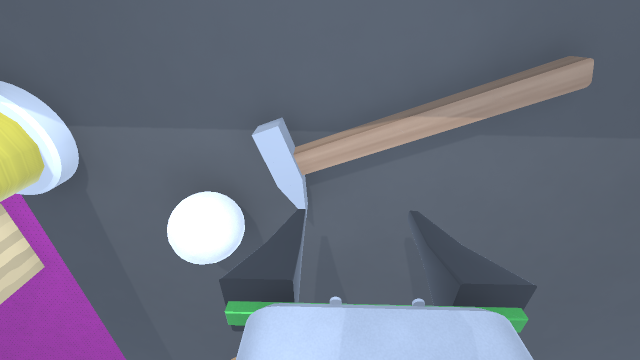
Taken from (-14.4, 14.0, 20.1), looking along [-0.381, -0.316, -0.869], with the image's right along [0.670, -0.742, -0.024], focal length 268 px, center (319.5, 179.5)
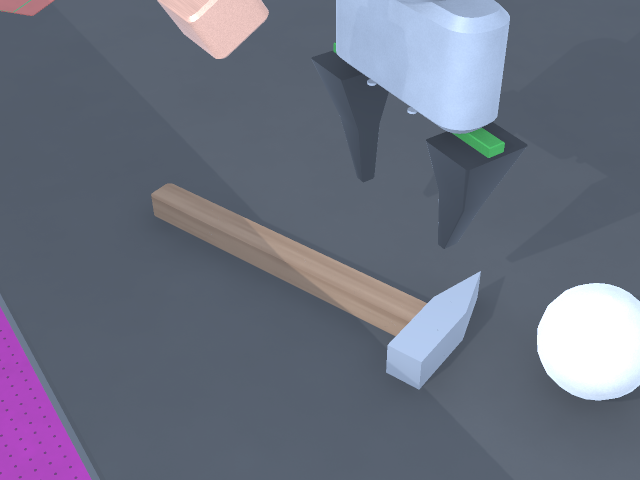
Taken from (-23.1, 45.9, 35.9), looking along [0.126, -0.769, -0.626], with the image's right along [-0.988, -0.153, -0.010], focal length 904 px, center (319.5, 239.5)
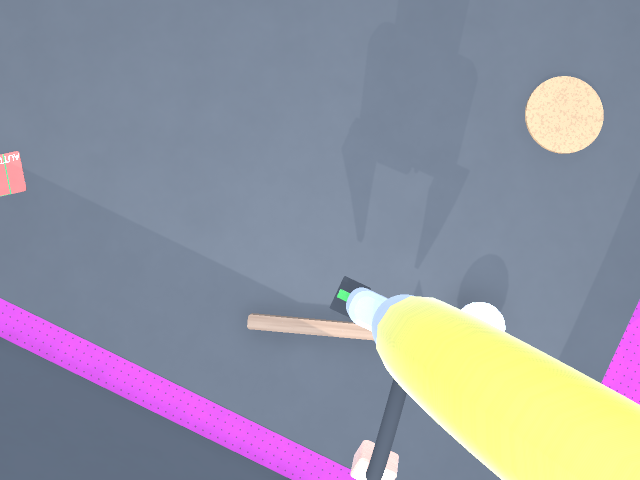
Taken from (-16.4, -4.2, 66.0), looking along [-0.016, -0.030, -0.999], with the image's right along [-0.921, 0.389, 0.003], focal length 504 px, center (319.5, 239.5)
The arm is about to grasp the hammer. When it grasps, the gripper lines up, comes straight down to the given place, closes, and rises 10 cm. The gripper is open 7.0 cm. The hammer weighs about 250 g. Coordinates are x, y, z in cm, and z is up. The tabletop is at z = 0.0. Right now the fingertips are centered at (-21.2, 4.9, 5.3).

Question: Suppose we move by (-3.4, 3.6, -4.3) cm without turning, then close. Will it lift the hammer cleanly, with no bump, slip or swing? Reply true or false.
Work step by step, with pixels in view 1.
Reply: Open fingertips: (250, 183) and (334, 184)
Their height above the table: 1.0 cm
Way in: clear.
The fingers overlap it by 1.1 cm from their tips.
Width at the pads: 2.0 cm
Once gripped, the pads press on it about 10° from head-on.
Weight: about 250 g
Center of mass: (303, 157), 2.6 cm horizontally from the middle of where it's gripped
The pads can hold that.
Answer: true

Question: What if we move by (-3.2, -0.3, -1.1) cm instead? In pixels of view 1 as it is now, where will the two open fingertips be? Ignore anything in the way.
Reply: (283, 230) and (374, 232)

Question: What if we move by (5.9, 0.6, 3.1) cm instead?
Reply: (369, 174) and (512, 176)

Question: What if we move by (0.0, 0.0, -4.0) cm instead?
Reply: (309, 183) and (395, 185)

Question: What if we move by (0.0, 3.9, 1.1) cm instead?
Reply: (255, 188) and (371, 190)
